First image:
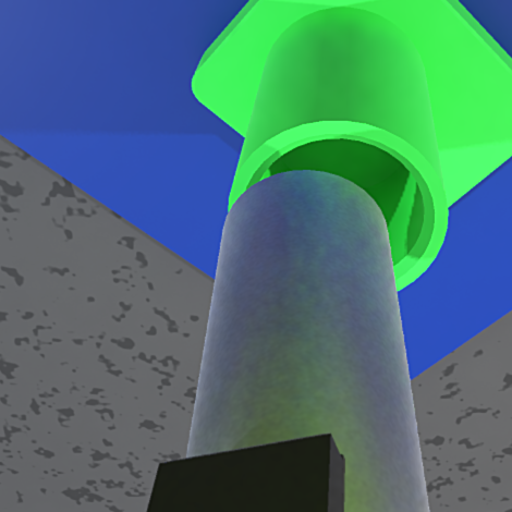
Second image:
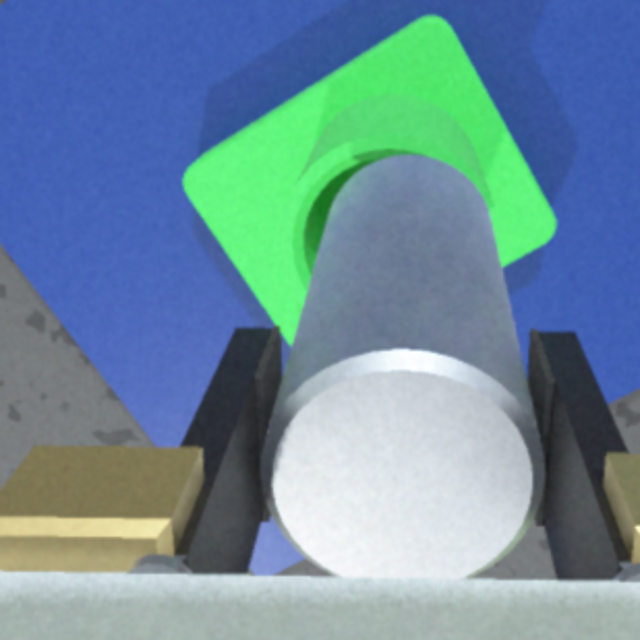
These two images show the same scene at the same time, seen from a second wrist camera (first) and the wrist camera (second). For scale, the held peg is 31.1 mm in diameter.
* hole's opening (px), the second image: x=390, y=247
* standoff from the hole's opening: 9 mm
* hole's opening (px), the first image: x=338, y=221
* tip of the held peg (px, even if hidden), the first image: x=306, y=237
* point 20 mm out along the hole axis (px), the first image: x=335, y=282
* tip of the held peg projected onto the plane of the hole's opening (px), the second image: x=409, y=222
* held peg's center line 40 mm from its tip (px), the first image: x=305, y=393
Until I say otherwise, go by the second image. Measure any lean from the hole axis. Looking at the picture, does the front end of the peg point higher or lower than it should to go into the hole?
higher
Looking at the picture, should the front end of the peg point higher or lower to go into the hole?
lower
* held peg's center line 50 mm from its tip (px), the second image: x=406, y=344
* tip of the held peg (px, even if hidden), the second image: x=409, y=234
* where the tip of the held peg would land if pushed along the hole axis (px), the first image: x=309, y=211
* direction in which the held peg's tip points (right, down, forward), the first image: [-0.07, -0.62, 0.78]
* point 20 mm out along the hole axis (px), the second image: x=388, y=277
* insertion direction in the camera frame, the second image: [0.02, -0.38, 0.93]
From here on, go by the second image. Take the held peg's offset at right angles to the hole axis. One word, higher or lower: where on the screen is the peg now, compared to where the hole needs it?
higher
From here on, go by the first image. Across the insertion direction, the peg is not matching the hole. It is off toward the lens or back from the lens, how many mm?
Toward the lens, 2 mm.
